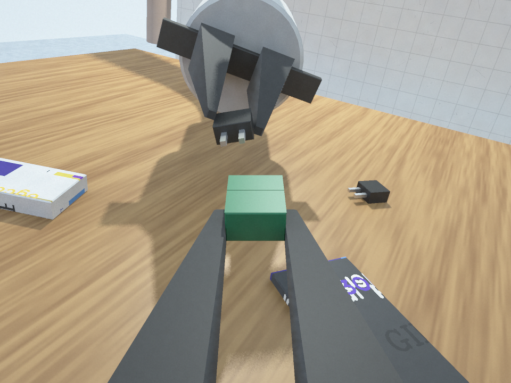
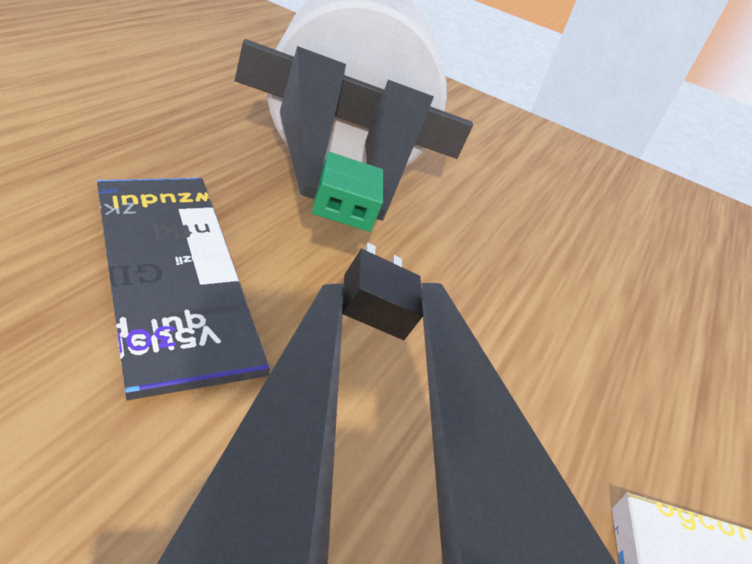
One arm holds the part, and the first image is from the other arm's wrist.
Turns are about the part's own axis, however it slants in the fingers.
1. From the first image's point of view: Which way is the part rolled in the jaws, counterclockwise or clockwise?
Counterclockwise

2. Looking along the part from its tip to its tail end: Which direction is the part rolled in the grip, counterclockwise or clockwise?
Counterclockwise
